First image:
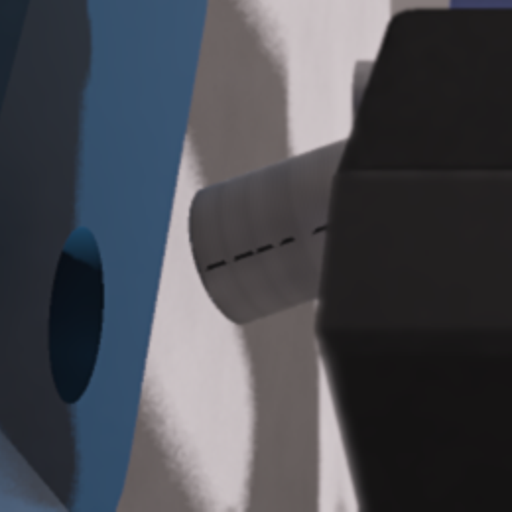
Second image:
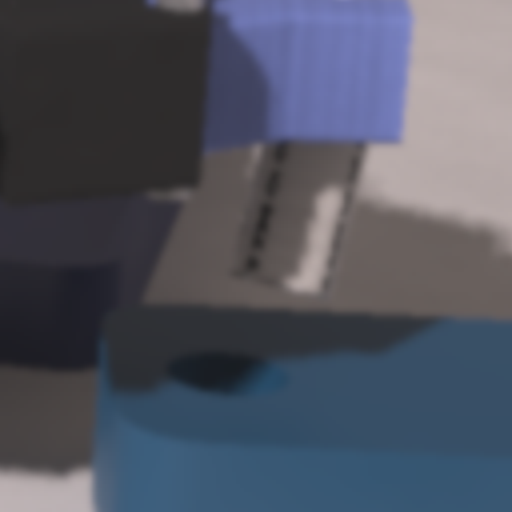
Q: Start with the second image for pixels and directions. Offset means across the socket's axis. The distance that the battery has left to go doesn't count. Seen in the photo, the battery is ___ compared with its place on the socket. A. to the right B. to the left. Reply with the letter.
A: A

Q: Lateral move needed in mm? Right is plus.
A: -4.4 mm

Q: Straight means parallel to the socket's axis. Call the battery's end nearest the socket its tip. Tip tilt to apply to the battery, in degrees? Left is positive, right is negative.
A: -9.7°

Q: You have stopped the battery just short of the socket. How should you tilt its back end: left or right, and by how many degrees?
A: Left, 9.7°

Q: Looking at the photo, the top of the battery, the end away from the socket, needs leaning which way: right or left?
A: left

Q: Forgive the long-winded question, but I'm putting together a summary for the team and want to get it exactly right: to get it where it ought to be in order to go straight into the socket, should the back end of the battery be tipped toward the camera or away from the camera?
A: Toward
